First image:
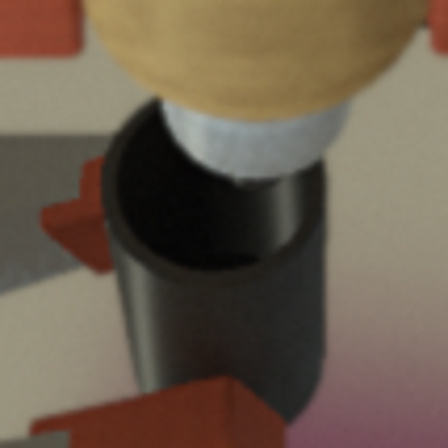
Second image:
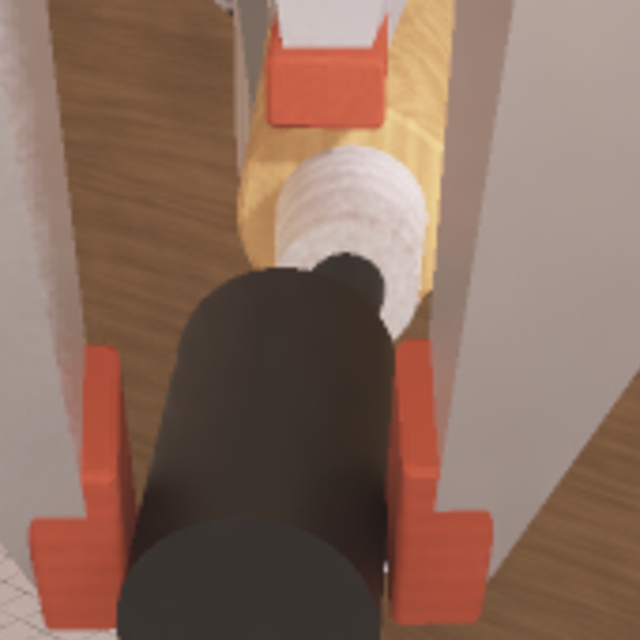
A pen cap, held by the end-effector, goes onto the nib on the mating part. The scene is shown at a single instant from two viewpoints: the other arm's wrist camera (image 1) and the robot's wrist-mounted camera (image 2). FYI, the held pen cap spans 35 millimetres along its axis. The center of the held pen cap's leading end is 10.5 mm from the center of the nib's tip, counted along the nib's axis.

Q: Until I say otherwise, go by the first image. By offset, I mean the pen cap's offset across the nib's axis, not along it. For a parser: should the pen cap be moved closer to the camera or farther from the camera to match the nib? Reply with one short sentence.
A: It should be moved closer to the camera.
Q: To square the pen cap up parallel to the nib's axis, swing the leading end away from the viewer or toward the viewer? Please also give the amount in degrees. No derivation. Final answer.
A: 1° away
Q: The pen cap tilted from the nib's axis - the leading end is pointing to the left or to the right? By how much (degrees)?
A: 1° left
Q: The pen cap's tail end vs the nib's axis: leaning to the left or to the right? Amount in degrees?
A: 1° right
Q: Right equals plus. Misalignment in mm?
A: -3.2 mm
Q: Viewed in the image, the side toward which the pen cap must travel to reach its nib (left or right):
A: Right
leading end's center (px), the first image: [213, 180]
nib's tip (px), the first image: [257, 163]
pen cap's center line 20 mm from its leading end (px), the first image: [222, 286]
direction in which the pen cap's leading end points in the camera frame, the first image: [-0.02, -0.42, -0.91]
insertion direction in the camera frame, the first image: [0.00, -0.44, -0.90]
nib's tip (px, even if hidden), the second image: [342, 344]
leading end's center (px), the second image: [287, 366]
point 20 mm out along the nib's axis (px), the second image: [333, 467]
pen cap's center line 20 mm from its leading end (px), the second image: [266, 505]
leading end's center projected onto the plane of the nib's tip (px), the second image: [294, 306]
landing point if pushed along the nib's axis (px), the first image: [210, 112]
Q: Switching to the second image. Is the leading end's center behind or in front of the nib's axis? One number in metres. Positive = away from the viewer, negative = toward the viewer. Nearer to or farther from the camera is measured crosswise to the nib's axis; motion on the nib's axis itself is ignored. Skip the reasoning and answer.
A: -0.0029
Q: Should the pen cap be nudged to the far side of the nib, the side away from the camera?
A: Yes
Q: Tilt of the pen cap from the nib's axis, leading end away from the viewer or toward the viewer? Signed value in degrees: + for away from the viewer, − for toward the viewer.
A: -1
